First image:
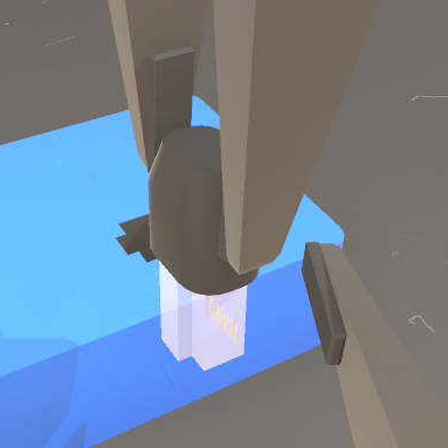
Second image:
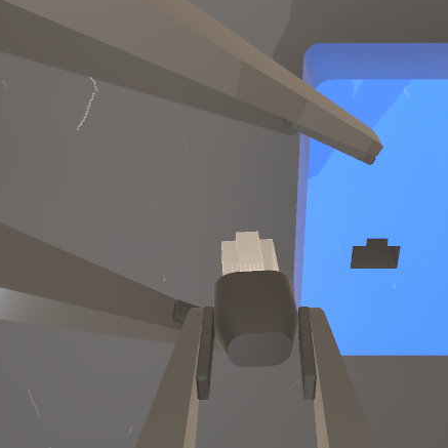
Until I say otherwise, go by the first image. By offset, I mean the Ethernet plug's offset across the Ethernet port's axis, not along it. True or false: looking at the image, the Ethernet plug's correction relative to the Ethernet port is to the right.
False

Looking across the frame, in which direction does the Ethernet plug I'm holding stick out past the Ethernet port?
To the right.

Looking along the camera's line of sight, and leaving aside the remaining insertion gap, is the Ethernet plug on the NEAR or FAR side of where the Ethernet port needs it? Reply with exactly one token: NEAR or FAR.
NEAR

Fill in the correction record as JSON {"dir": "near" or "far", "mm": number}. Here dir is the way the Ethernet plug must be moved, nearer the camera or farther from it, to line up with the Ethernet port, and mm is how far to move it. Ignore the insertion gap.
{"dir": "far", "mm": 31.4}

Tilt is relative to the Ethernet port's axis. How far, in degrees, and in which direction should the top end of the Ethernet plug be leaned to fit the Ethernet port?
2.3° to the right

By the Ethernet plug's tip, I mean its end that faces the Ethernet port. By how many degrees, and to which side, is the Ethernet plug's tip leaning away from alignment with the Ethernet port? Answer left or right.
2.3 degrees, right

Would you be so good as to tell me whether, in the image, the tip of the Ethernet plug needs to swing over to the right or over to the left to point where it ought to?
It needs to swing 2.3° over to the left.

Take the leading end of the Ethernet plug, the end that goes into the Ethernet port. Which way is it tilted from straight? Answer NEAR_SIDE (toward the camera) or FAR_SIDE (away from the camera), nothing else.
NEAR_SIDE
